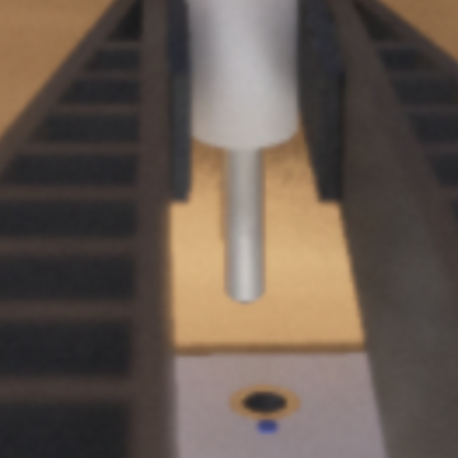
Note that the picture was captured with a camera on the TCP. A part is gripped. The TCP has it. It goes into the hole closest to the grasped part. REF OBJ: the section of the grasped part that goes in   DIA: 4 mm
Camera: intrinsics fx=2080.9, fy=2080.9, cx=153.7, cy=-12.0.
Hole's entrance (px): (264,402)
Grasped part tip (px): (245,296)
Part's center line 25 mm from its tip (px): (242,56)
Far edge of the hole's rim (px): (264,391)
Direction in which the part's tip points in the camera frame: [0.03, 0.94, 0.35]
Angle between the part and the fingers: 84.5 degrees
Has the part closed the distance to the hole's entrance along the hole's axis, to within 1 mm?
No
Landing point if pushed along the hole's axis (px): (245,402)
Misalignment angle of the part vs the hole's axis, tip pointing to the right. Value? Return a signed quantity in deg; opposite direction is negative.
0.7
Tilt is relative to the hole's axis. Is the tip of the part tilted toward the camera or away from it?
away
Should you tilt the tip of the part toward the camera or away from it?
toward
